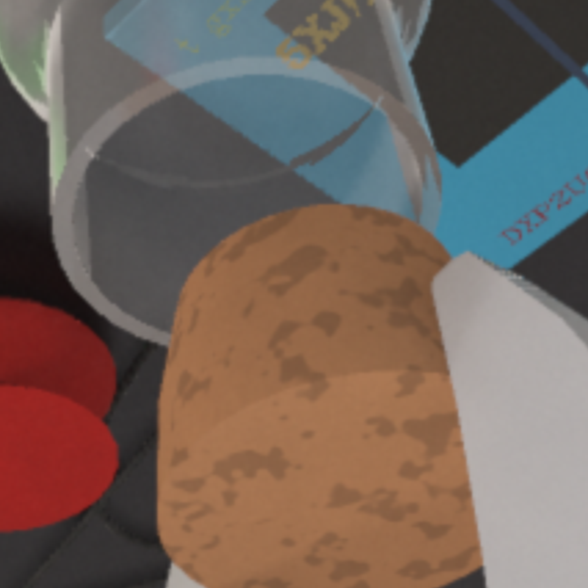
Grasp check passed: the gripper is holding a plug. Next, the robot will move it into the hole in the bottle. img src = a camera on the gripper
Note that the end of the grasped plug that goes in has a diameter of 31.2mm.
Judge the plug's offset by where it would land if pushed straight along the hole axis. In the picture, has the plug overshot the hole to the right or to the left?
It has overshot to the right.
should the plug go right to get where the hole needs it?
no
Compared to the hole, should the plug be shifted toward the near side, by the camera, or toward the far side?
Toward the near side, 7 mm.
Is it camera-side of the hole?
No.
